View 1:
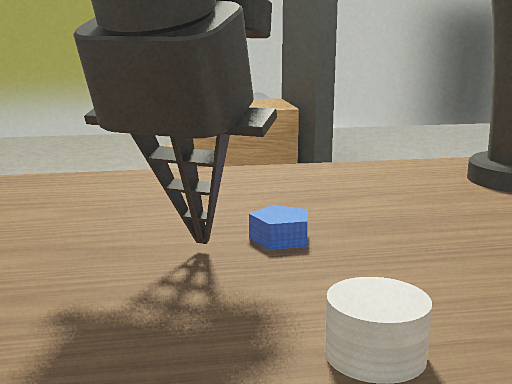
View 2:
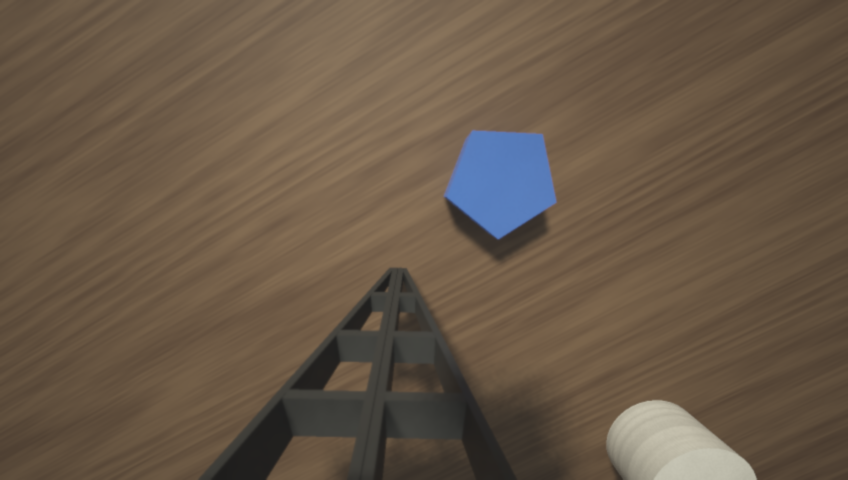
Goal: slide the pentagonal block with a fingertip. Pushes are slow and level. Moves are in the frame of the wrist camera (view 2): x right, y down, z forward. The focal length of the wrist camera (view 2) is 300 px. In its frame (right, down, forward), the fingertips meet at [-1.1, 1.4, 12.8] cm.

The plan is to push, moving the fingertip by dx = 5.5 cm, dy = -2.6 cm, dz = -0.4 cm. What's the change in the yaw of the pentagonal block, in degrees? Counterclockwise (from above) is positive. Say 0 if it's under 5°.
43
